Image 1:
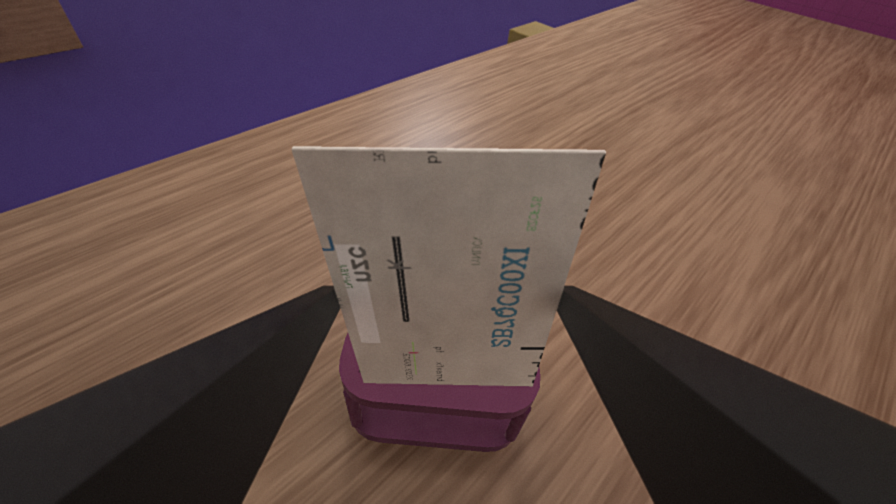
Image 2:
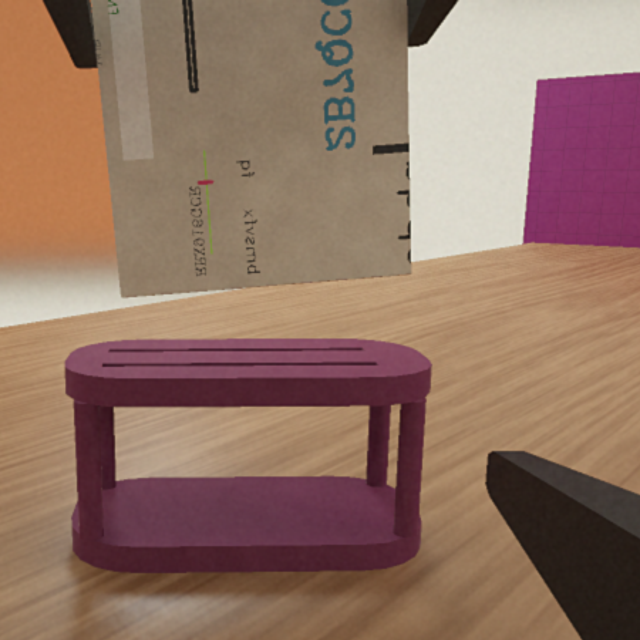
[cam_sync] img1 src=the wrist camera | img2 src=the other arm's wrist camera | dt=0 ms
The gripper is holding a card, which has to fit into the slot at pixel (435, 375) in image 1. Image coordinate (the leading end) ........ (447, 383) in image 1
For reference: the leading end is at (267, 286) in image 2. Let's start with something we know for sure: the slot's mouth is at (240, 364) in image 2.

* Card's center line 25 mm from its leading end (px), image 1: (447, 341)
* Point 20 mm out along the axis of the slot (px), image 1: (437, 347)
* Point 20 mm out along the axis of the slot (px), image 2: (240, 265)
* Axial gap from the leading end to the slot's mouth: 17 mm
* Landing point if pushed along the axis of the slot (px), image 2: (265, 377)
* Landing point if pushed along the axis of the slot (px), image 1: (444, 406)
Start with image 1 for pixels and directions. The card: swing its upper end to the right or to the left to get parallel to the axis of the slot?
Right
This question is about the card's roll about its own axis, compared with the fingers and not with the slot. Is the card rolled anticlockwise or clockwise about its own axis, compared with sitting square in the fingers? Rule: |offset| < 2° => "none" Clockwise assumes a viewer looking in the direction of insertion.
none
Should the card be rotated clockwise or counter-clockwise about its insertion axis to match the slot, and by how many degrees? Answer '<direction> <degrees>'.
clockwise 2
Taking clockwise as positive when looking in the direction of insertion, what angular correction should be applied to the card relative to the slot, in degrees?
2°
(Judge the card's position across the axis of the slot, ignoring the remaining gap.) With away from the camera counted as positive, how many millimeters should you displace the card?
11 mm
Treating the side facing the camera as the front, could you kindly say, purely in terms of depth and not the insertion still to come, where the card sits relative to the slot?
In front of it
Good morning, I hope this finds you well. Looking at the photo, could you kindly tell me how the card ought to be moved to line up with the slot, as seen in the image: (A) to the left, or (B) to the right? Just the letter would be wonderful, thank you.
A
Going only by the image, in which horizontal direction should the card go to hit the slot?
Leftward
